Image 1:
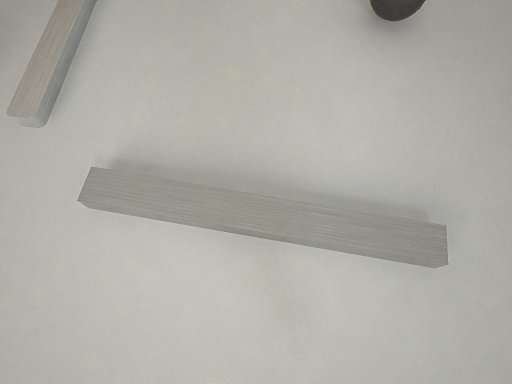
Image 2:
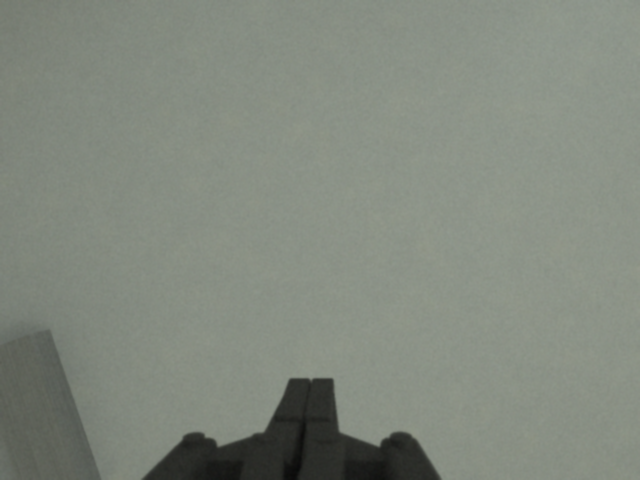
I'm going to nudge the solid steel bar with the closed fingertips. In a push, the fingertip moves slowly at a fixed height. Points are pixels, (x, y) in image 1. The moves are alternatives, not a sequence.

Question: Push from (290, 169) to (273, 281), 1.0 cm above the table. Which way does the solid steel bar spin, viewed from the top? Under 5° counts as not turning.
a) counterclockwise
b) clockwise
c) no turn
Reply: b

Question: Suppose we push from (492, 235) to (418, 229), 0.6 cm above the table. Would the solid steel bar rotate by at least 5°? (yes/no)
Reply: no

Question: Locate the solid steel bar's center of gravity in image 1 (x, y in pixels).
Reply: (259, 216)

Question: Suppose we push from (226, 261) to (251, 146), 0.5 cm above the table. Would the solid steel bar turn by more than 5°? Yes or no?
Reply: Yes

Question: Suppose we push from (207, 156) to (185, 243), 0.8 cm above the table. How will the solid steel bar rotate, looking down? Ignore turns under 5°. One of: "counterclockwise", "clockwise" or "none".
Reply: counterclockwise

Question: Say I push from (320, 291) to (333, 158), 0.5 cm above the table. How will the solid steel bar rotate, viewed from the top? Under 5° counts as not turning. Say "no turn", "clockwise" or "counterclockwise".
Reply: counterclockwise

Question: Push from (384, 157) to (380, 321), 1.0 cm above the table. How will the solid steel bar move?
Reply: It slides, and turns clockwise by about 30° (seen from above).

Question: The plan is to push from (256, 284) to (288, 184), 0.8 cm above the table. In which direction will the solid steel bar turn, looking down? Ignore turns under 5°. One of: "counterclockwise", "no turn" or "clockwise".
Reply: counterclockwise

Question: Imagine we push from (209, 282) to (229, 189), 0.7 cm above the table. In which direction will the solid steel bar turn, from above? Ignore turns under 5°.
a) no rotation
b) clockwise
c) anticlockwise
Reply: b

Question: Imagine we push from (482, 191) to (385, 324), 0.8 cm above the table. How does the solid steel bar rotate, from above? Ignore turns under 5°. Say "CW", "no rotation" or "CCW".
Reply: CW

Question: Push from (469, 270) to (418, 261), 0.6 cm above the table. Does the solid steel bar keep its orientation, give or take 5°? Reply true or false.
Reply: true

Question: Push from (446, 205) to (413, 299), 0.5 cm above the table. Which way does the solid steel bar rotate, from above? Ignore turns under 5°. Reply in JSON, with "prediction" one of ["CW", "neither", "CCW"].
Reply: {"prediction": "CW"}
